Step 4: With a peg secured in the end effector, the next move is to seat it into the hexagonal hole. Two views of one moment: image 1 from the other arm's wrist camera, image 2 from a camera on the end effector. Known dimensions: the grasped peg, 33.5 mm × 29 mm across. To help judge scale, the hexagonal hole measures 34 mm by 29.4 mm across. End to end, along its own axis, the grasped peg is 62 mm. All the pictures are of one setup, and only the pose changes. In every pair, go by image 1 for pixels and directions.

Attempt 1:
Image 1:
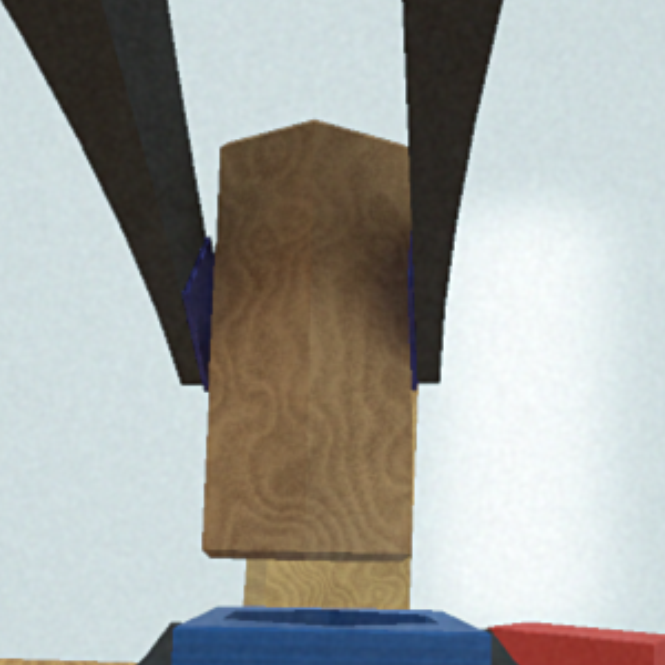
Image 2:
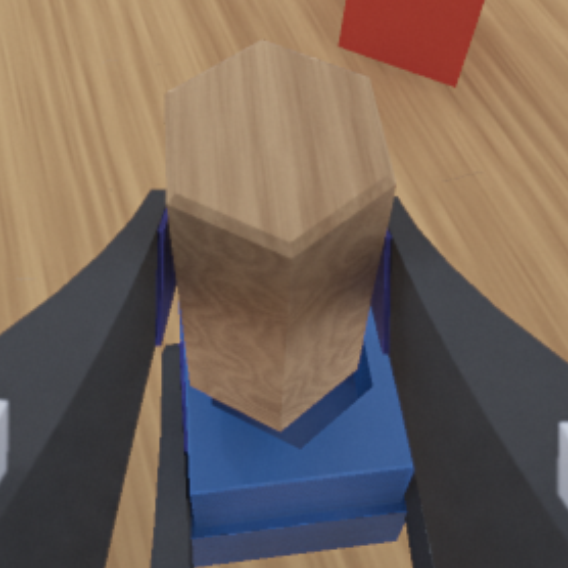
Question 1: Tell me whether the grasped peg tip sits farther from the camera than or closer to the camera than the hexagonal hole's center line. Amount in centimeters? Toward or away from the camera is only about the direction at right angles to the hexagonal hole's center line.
0.0 cm

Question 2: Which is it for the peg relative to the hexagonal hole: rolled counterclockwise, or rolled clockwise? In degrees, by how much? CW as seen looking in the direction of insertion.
Clockwise, 1 degree
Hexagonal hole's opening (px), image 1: [330, 616]

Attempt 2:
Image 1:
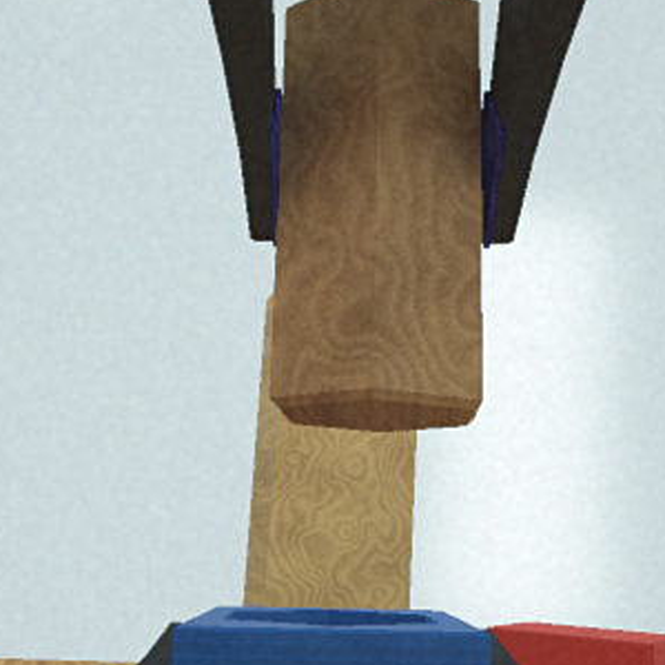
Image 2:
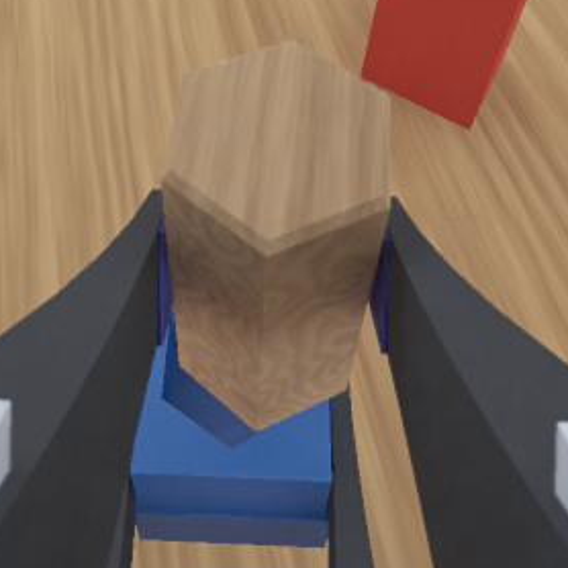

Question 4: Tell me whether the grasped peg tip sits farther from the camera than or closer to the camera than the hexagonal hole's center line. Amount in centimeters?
Closer, 0.6 cm

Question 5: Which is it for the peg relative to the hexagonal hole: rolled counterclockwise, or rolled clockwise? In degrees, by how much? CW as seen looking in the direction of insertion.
Clockwise, 5 degrees
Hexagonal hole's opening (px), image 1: [330, 616]

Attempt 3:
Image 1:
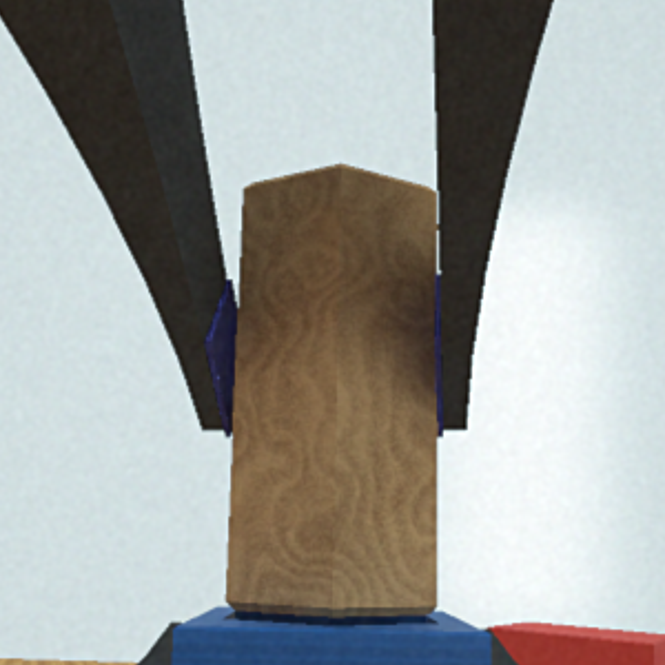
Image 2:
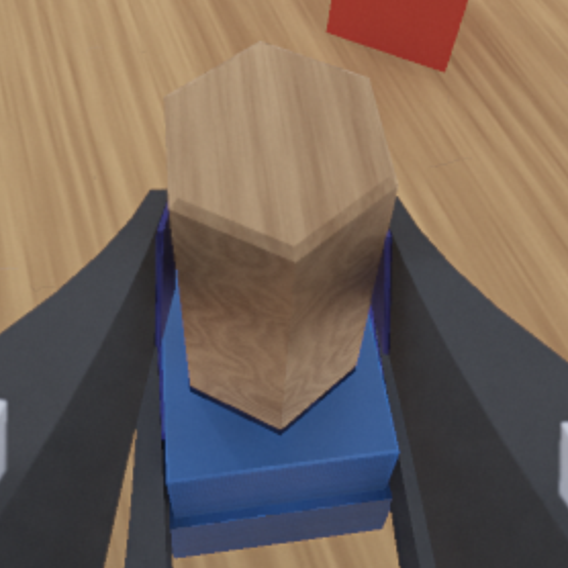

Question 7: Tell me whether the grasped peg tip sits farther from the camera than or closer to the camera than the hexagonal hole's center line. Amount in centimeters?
0.0 cm

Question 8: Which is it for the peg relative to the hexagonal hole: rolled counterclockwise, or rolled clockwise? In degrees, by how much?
0 degrees
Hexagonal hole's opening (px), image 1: [330, 616]

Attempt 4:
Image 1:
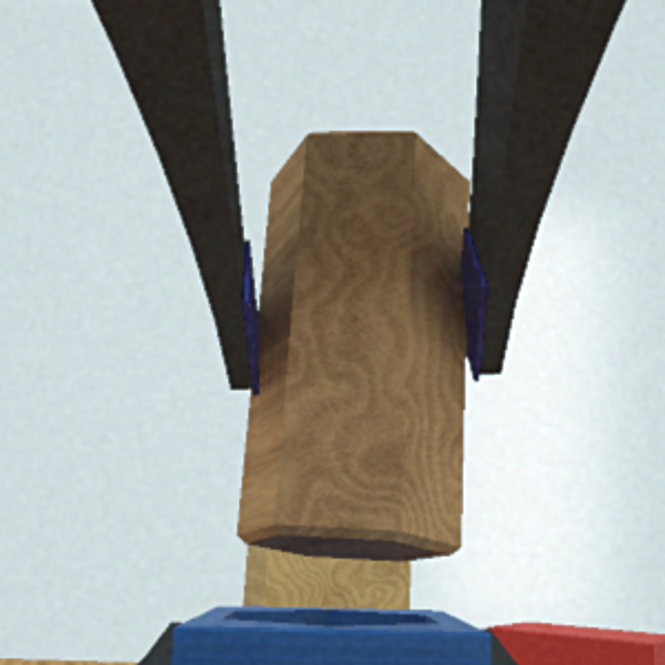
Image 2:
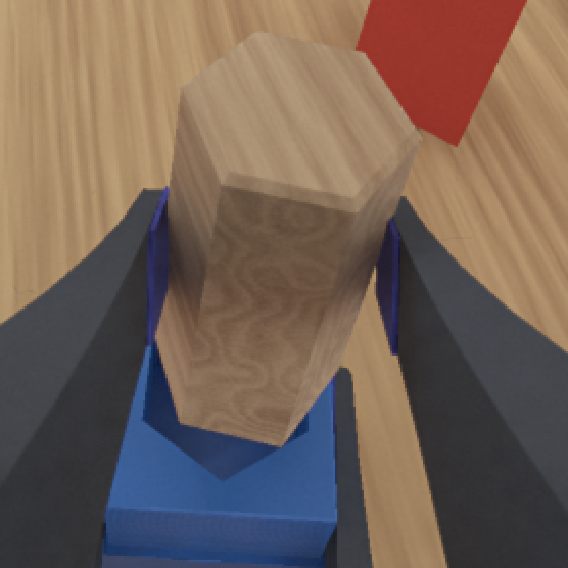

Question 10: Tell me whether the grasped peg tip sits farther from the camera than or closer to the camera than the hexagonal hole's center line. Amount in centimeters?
0.0 cm

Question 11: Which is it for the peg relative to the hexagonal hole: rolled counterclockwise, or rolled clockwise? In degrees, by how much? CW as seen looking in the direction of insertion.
Counterclockwise, 22 degrees
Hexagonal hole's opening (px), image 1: [330, 616]
